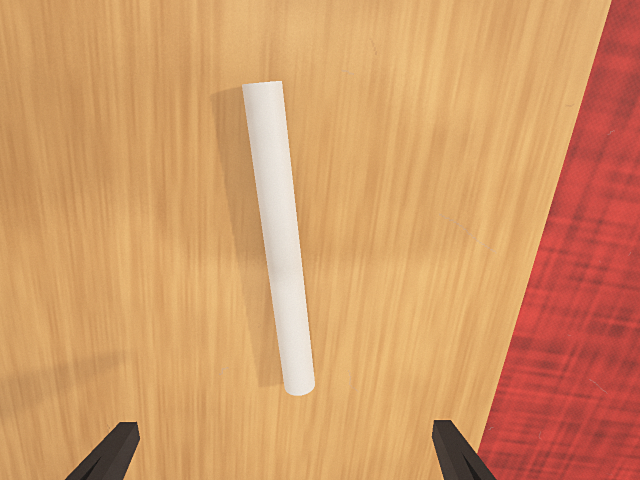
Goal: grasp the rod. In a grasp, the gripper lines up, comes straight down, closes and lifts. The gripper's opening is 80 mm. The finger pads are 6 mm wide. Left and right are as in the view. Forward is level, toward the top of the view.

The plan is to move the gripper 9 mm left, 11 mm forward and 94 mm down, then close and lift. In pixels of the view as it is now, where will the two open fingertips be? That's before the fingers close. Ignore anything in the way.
(192, 257) and (362, 257)

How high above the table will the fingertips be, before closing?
8 mm

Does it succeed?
Yes.

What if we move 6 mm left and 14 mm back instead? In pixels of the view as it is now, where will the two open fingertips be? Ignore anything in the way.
(123, 468) and (406, 466)

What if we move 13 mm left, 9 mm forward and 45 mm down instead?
(148, 315) and (367, 314)
